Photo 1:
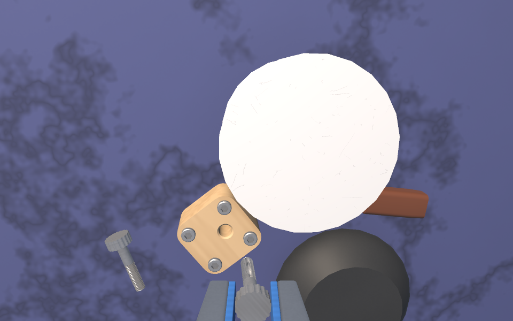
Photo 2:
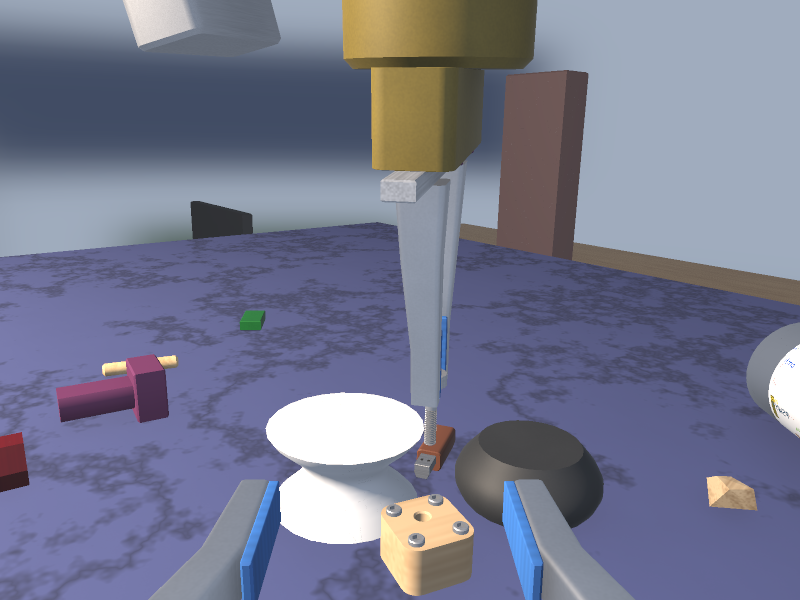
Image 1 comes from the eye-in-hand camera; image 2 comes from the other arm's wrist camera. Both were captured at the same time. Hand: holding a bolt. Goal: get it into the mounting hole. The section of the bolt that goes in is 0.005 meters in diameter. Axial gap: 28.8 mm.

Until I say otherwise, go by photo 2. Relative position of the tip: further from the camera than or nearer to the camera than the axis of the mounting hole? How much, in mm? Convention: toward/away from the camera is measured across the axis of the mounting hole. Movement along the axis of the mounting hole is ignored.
Further, 8 mm

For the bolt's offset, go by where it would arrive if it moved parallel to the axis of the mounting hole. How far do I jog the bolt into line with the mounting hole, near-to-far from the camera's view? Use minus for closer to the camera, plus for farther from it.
-8 mm

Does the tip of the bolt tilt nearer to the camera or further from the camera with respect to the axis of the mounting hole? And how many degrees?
0°

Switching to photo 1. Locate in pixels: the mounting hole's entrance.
(225, 231)

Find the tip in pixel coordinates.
(246, 262)

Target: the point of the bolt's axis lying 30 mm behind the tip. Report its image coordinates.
(253, 307)

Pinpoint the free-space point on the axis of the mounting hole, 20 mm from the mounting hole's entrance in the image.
(226, 251)

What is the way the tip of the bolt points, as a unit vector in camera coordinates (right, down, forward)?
[-0.08, -0.23, 0.97]

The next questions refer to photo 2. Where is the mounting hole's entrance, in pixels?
(422, 516)

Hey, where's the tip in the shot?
(429, 442)

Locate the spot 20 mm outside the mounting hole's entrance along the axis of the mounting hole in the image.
(423, 471)

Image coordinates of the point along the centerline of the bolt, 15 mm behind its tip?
(430, 408)

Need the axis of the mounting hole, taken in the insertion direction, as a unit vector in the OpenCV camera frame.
[-0.02, 0.97, 0.25]

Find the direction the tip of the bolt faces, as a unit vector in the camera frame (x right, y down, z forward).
[-0.02, 0.97, 0.25]

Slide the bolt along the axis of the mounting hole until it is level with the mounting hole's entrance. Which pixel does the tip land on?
(427, 505)

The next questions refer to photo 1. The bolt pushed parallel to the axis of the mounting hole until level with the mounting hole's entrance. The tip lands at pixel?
(242, 232)

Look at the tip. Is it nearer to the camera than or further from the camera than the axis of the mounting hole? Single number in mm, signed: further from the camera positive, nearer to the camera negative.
+1
